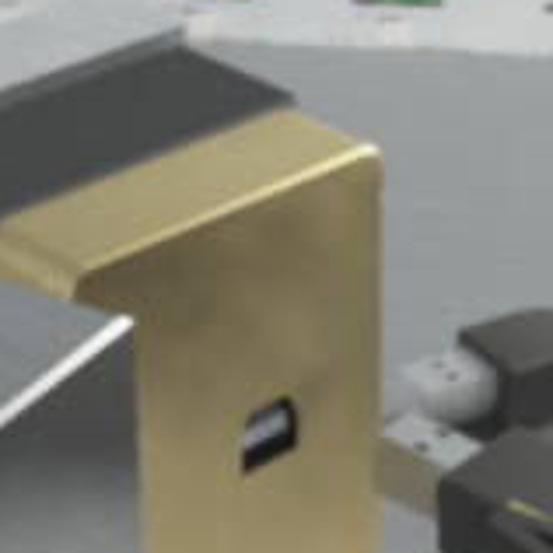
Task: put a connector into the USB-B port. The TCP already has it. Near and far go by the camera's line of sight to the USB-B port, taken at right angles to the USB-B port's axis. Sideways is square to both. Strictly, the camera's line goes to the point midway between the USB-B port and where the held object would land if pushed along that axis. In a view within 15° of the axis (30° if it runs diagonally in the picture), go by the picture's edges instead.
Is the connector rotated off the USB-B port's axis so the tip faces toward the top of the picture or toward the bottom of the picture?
down
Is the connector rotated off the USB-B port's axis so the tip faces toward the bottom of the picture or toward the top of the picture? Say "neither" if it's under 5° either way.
neither
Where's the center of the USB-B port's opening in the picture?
(269, 433)
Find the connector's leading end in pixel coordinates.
(394, 447)
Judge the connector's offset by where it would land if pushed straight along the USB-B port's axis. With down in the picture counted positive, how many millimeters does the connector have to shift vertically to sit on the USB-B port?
6 mm
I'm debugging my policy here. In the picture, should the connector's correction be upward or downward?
Downward
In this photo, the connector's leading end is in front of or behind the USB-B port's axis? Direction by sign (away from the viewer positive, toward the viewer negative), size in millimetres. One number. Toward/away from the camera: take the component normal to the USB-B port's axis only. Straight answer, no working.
11
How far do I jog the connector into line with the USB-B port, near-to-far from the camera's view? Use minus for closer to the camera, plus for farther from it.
-11 mm
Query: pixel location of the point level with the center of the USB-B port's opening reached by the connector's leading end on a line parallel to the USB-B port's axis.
(343, 419)
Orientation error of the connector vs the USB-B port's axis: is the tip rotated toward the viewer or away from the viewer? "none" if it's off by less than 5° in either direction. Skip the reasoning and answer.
none
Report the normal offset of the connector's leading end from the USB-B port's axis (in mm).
12 mm
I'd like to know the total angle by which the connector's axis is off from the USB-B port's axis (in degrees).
4°
